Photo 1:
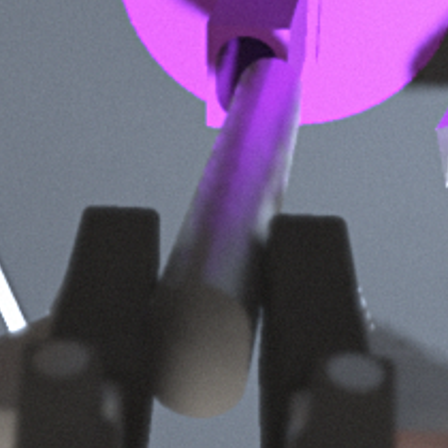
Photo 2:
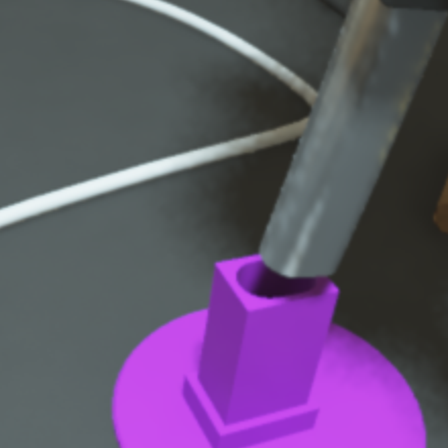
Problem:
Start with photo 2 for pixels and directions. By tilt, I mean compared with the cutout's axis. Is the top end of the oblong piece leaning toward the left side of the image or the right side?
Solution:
Right side
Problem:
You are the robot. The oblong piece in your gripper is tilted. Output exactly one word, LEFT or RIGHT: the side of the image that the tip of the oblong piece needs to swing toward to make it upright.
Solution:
RIGHT
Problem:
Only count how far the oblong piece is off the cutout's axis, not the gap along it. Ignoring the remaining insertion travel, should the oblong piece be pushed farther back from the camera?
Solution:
Yes.
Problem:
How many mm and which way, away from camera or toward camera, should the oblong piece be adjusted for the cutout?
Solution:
4.0 mm away from the camera.
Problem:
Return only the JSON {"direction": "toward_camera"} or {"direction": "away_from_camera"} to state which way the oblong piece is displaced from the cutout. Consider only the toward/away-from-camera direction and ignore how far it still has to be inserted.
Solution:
{"direction": "toward_camera"}
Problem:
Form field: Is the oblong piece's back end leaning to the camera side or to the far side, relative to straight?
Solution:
The back end leans 3° to the far side.
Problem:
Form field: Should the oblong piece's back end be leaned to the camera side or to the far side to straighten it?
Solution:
The back end should be leaned 3° to the camera side.
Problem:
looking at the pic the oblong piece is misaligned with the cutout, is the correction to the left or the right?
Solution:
to the left
